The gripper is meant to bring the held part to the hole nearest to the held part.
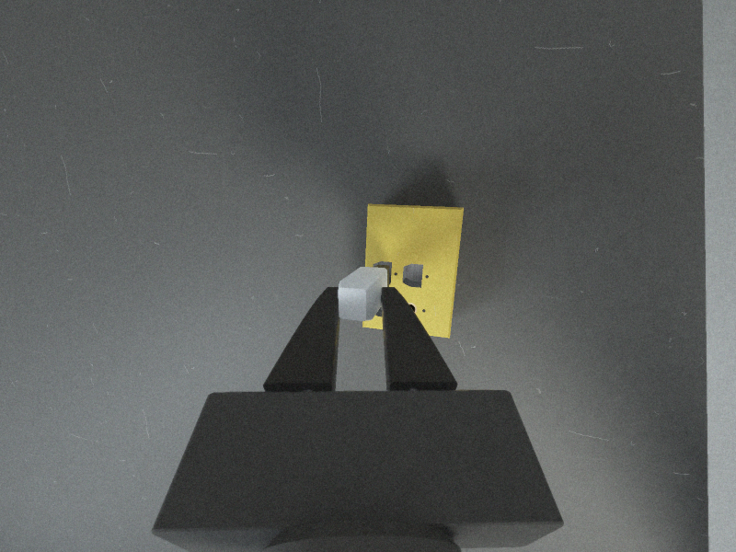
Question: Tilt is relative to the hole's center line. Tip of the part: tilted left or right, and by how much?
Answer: Right by 3°
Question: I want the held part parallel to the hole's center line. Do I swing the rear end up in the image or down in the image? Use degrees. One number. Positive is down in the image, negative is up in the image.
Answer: -3
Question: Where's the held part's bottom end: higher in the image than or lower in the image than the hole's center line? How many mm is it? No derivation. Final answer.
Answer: lower, 0.8 mm
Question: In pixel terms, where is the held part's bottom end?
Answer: (380,276)
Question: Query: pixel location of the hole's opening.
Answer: (382,272)
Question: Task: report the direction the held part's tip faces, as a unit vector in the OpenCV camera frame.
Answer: [0.27, -0.23, 0.93]
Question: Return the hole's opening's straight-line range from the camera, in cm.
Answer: 18.8 cm
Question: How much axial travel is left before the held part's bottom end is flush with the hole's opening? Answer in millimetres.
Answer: Hard to tell when looking along the axis: roughly 0 to 18 mm. A side view would help.
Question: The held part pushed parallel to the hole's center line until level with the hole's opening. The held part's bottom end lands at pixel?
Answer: (382,274)
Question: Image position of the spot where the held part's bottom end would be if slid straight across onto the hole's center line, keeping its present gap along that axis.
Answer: (379,274)
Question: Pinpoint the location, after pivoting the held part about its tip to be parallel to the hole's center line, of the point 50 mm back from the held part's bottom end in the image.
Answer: (359,296)
